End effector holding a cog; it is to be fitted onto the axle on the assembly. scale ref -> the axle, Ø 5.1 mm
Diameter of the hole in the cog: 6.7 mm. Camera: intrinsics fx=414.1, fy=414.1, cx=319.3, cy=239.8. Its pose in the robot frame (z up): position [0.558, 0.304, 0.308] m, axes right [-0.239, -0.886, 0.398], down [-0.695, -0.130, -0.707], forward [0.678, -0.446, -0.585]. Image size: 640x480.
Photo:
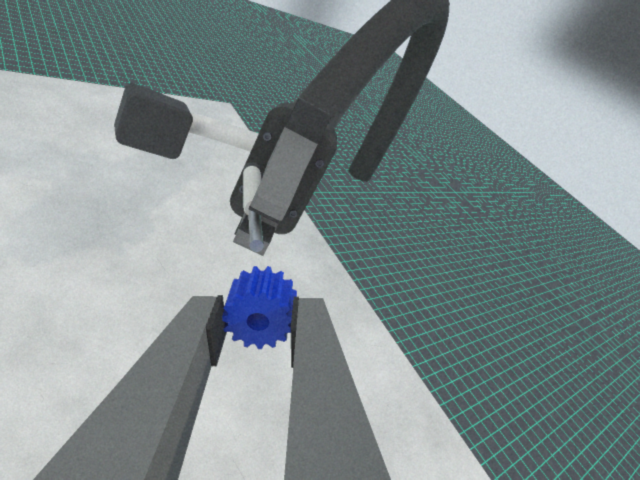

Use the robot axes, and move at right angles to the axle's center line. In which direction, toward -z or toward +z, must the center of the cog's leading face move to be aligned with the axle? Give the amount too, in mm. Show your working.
Move to the right ≈ -1.2 mm, along [-0.09, -0.93, 0.36]
Move further from the camera ≈ -4.0 mm, along [-0.27, -0.32, -0.91]
z: -1.2 × 0.36 + -4.0 × -0.91 = 3.2 mm
=> +z, 3.2 mm
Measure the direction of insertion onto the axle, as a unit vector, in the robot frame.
[0.96, -0.17, -0.22]
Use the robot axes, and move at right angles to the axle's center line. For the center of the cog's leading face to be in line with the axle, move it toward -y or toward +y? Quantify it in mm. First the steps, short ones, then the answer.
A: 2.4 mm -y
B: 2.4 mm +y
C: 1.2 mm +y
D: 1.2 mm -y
Move to the right ≈ -1.2 mm, along [-0.09, -0.93, 0.36]
Move further from the camera ≈ -4.0 mm, along [-0.27, -0.32, -0.91]
y: -1.2 × -0.93 + -4.0 × -0.32 = 2.4 mm
=> B
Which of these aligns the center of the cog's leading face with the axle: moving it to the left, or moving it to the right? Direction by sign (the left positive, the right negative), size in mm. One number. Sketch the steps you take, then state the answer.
Leading end at (263, 293), axle at (256, 245)
Gap along the axis ≈ 24.4 mm
Pushed straight on, it lands at (260, 254)
Its miss has a component of 3.3 px to the right
Scale that way ≈ 2.73 px/mm
Offset = 3.3 / 2.73 = 1.2 mm
=> +1.2
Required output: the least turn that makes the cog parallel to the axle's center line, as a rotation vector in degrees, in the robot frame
[2, 2, 9]
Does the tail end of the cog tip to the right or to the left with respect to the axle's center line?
Left
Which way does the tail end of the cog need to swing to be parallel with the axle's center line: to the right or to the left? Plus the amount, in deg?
Right, 10 degrees
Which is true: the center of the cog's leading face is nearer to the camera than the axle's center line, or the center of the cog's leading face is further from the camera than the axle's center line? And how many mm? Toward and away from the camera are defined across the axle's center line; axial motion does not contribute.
Further, 4.0 mm
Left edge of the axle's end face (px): (249, 246)
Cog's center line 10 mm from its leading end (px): (259, 313)
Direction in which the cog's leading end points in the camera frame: [0.00, -0.48, 0.88]
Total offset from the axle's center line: 4.1 mm
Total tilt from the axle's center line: 10 degrees
